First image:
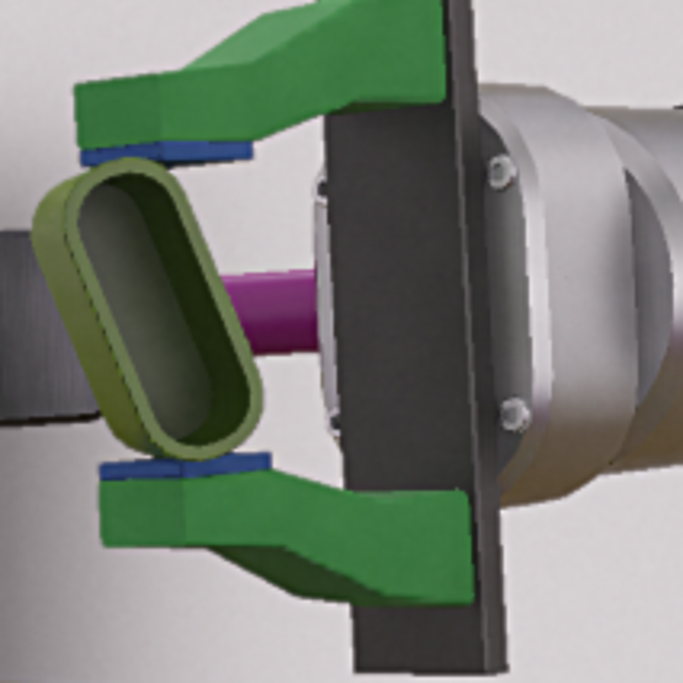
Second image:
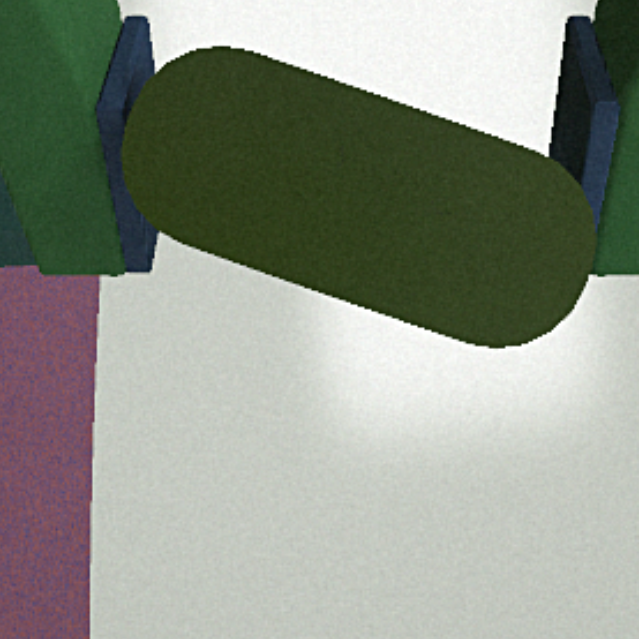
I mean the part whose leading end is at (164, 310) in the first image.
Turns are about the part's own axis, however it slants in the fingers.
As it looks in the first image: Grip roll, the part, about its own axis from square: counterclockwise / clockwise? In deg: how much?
counterclockwise, 19°
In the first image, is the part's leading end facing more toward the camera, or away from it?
toward
